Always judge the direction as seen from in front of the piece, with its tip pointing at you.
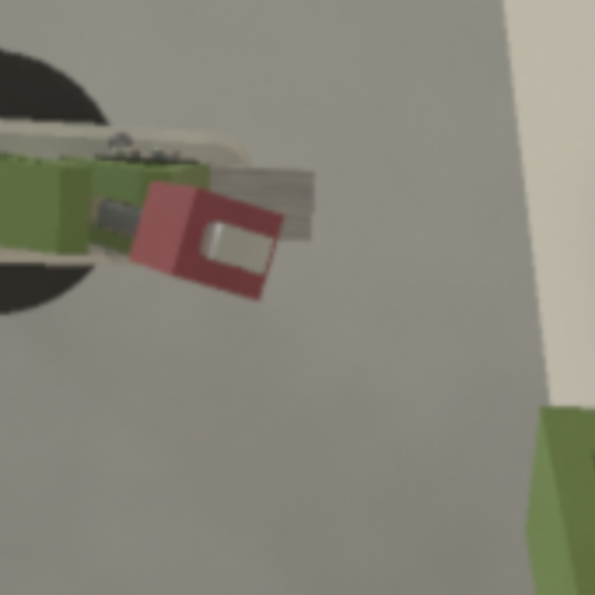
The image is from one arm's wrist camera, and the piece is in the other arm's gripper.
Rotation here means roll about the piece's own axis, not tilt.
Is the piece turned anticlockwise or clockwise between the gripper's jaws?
Clockwise
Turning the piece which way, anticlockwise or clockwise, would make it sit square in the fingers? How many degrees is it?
15° anticlockwise
